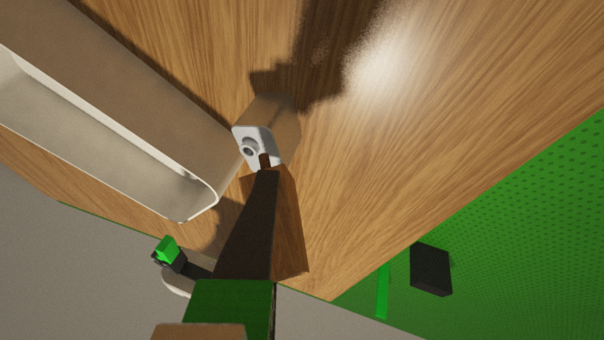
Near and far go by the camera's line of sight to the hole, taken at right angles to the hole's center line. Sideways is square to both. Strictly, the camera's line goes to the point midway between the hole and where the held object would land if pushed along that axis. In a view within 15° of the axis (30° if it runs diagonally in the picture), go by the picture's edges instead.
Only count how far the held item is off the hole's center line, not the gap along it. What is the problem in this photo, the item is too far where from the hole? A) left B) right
B
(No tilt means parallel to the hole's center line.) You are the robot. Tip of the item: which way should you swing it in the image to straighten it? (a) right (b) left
a
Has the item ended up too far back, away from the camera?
No
